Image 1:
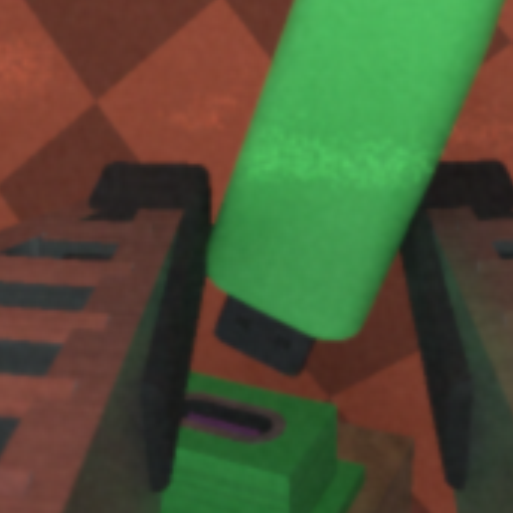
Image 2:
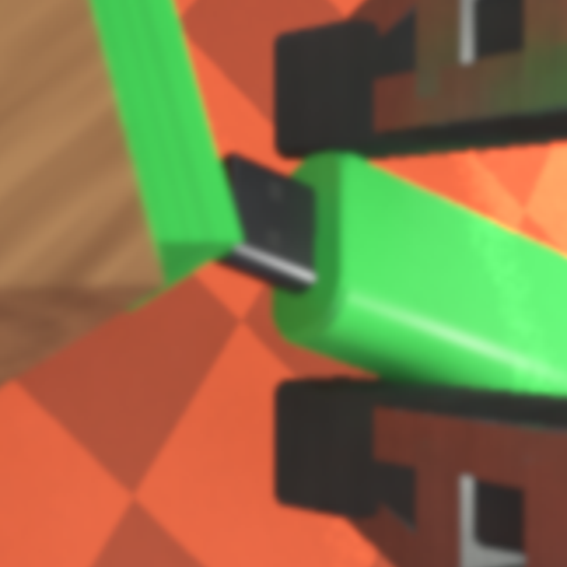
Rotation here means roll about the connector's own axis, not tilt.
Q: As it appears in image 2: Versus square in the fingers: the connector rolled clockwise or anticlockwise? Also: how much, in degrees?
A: anticlockwise, 22°

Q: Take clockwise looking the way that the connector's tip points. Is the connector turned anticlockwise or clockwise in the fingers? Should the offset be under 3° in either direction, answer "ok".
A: clockwise

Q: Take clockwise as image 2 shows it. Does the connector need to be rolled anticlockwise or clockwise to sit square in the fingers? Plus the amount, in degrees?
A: clockwise, 22°

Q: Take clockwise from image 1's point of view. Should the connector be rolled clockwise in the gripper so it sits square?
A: no
